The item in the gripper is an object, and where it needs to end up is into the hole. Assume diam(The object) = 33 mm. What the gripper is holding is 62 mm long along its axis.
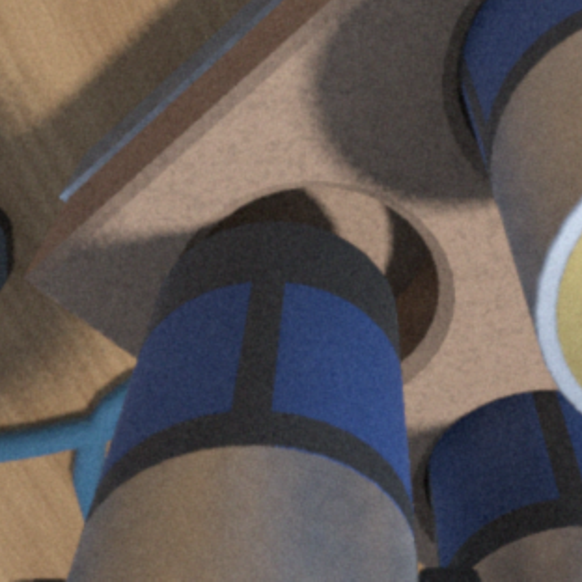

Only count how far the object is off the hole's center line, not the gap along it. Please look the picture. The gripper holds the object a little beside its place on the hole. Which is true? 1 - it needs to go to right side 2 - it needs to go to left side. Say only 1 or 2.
1

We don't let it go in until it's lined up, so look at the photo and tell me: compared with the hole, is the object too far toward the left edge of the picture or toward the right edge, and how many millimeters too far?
Toward the left edge, 4.9 mm

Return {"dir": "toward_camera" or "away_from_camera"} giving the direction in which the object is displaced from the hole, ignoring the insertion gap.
{"dir": "away_from_camera"}

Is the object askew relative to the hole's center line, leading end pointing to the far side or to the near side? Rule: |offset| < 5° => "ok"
ok

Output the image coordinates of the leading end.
(277,322)

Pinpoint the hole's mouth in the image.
(314,304)

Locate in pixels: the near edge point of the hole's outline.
(324,195)

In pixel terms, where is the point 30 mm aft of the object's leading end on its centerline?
(256,505)

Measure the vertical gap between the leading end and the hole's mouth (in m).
0.0001 m

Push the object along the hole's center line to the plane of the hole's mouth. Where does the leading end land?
(277,321)

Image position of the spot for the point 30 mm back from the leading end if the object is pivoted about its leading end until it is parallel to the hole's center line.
(256,505)

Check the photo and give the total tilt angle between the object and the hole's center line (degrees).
0°
